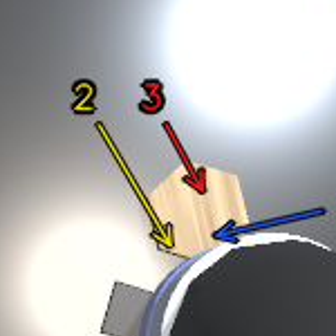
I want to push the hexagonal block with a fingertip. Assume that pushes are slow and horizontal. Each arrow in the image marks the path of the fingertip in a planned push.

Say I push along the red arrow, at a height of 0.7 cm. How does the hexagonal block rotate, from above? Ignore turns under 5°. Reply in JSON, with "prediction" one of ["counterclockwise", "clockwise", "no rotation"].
{"prediction": "clockwise"}
